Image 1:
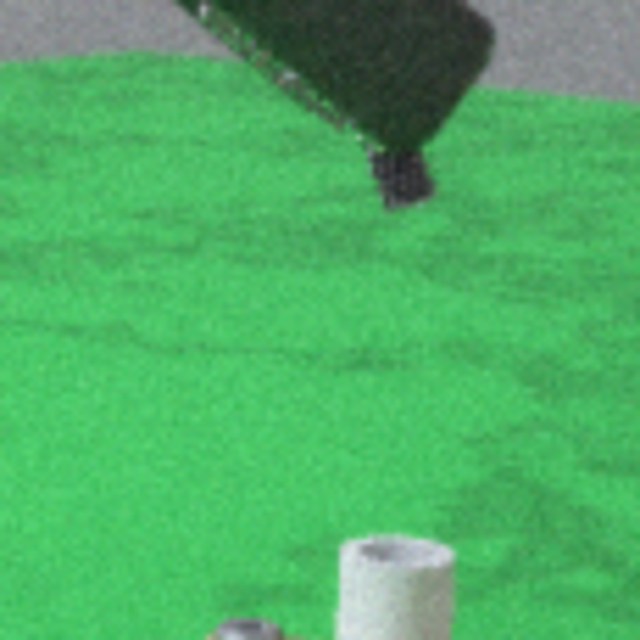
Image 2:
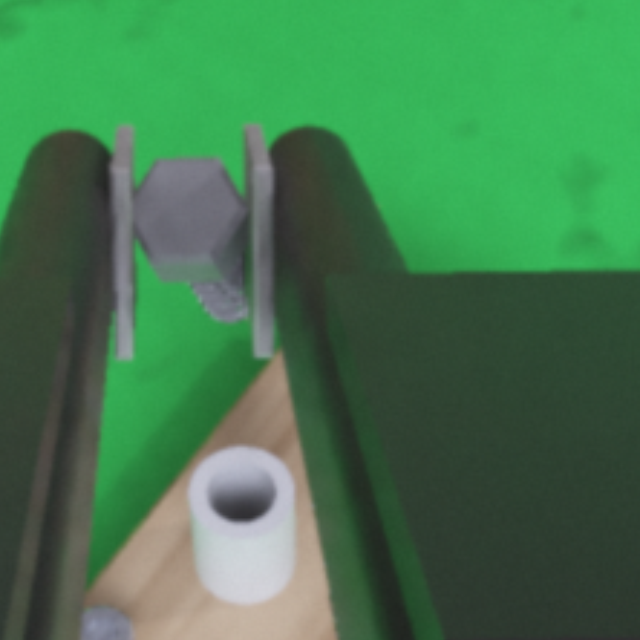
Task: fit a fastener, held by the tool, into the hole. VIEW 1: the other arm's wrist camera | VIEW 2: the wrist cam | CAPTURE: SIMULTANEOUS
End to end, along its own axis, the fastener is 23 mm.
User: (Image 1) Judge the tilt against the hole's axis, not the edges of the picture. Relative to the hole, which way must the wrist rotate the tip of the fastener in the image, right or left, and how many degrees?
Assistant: Left, 21 degrees

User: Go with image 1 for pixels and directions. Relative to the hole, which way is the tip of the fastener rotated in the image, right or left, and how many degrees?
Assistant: Right, 21 degrees

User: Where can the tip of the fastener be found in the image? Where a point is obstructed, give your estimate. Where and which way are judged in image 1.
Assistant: [411, 203]

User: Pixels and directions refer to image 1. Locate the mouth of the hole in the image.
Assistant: [396, 552]

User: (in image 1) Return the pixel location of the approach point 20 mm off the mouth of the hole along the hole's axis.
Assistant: [402, 345]

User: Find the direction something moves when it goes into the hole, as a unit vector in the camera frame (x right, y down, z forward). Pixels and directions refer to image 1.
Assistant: [-0.03, 1.00, 0.03]

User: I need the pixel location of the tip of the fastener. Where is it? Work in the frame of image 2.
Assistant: [231, 293]

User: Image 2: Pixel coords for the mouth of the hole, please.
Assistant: [241, 492]

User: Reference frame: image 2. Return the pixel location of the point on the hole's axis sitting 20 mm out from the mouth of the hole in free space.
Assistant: [235, 382]

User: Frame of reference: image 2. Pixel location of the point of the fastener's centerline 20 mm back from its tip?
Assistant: [190, 219]

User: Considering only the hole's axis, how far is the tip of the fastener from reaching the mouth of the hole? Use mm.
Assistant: 33.8 mm

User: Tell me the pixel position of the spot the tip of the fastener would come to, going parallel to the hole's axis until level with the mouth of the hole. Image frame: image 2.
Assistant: [242, 489]

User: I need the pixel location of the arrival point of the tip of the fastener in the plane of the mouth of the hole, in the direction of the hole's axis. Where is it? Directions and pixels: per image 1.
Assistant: [401, 552]

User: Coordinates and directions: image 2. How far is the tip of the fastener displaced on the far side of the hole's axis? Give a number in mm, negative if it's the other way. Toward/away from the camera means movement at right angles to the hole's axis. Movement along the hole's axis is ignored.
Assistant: 0.4
